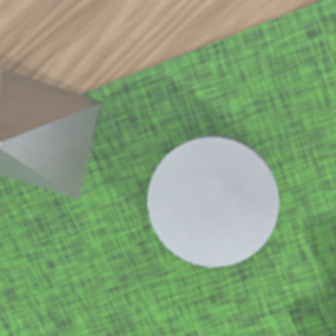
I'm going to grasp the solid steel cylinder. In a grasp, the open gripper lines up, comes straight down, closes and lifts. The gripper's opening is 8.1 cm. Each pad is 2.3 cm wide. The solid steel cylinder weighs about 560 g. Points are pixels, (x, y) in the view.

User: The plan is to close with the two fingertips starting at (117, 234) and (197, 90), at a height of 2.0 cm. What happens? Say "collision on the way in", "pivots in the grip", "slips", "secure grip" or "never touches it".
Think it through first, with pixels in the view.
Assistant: Way in: clear.
The fingers overlap it by 0.3 cm from their tips.
They meet a corner or a slope.
That's too steep for friction to hold.
Answer: slips
